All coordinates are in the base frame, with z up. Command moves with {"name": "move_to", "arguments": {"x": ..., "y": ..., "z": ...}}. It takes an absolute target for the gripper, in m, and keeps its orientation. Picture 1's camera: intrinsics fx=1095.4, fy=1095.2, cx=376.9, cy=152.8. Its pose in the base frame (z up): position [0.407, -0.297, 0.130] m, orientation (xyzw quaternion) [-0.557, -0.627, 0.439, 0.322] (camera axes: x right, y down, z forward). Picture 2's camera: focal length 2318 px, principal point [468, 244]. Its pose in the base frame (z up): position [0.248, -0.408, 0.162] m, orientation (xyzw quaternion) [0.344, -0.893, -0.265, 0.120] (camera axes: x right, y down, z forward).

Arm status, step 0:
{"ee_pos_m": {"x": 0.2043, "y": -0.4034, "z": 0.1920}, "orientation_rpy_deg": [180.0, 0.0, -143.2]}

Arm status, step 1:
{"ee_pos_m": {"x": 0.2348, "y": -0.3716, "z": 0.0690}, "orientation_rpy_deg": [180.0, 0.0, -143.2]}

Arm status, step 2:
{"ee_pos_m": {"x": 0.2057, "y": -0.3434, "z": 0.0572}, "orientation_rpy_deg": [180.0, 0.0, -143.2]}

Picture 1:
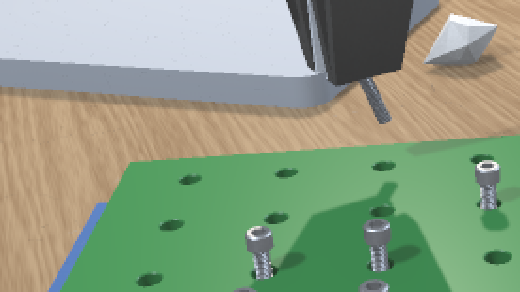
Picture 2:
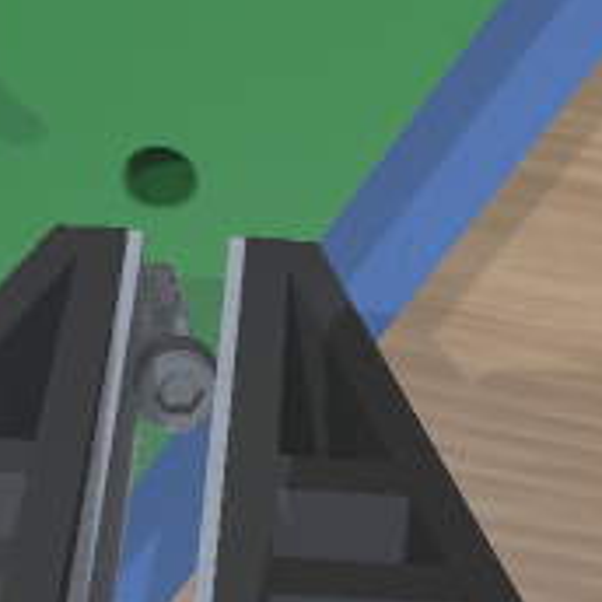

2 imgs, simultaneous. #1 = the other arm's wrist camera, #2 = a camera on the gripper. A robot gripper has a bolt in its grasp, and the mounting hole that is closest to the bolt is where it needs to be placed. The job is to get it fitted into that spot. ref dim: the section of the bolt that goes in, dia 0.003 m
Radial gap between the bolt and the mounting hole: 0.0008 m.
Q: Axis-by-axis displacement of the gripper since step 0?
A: {"x": 0.0014, "y": 0.0600, "z": -0.1348}
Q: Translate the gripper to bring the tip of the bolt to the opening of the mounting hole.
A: {"name": "move_to", "arguments": {"x": 0.2072, "y": -0.3443, "z": 0.0478}}
